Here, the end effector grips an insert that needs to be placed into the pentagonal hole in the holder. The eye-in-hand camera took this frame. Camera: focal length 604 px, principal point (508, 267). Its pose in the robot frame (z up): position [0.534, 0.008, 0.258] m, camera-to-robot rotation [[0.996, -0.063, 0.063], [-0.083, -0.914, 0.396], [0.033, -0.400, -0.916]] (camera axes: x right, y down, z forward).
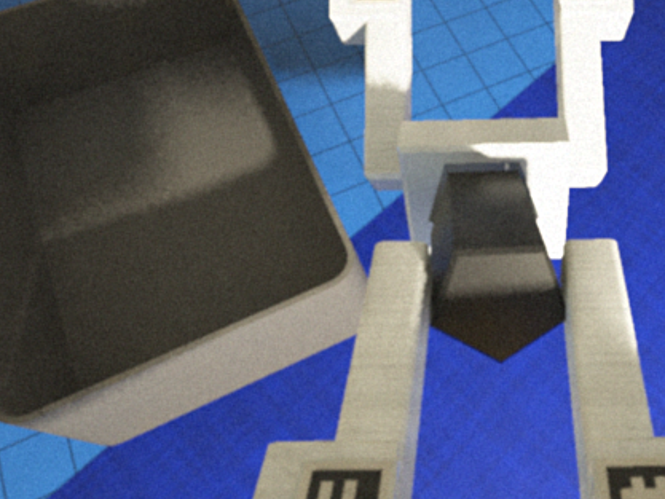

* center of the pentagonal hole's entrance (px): (483, 204)
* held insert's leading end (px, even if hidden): (483, 213)
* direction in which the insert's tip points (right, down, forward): [-0.11, -0.47, 0.88]
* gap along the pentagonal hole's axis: 4.5 mm
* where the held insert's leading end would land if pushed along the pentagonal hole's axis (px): (483, 205)

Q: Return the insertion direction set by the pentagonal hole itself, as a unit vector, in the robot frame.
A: [0.06, 0.91, -0.41]

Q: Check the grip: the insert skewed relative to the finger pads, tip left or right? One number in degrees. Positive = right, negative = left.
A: -6

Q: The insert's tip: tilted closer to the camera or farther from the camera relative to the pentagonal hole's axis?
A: farther

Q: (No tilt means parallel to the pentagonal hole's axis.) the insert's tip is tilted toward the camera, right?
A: no

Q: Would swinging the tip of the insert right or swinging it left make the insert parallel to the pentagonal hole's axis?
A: right

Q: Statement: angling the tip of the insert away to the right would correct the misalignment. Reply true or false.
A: true

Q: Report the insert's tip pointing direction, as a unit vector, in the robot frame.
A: [-0.02, 0.78, -0.62]

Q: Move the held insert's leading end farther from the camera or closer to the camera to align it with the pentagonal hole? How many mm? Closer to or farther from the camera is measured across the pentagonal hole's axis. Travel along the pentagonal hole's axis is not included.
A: 0.3 mm closer

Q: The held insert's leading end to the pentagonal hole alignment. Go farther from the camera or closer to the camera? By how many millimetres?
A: 0.3 mm closer
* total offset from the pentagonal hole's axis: 0.3 mm
